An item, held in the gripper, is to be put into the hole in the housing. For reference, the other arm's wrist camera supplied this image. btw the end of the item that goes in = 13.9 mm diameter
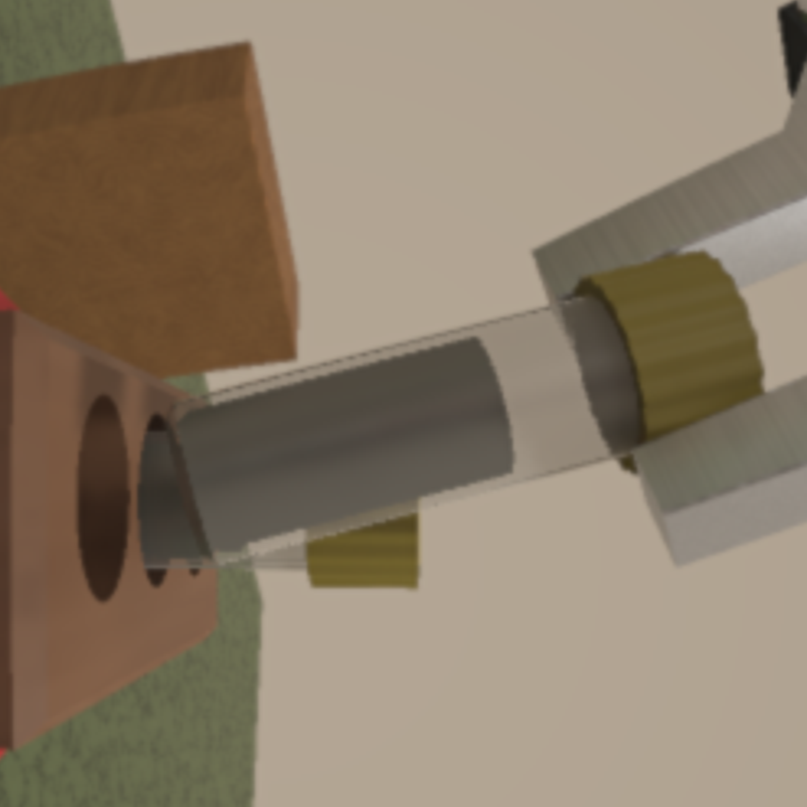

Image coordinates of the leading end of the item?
(184, 486)
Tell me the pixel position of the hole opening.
(105, 498)
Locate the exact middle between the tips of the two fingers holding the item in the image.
(602, 400)
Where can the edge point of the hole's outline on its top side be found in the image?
(105, 394)
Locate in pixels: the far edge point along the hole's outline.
(129, 497)
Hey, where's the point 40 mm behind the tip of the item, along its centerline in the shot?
(643, 366)
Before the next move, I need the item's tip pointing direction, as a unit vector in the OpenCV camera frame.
[-0.97, 0.26, 0.03]
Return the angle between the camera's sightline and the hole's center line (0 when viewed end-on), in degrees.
75°
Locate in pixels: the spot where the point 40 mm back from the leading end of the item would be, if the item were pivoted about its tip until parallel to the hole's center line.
(673, 491)
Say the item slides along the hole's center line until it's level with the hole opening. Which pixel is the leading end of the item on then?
(97, 486)
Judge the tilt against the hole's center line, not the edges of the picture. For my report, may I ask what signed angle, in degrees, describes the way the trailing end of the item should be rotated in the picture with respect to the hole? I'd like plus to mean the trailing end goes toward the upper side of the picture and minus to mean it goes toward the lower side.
-15°
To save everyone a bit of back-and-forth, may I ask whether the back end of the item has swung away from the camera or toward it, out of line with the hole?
Away
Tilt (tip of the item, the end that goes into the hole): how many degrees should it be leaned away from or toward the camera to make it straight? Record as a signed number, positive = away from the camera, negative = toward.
7°
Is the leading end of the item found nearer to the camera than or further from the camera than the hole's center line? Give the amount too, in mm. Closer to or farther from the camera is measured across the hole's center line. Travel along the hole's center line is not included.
Nearer, 2.5 mm
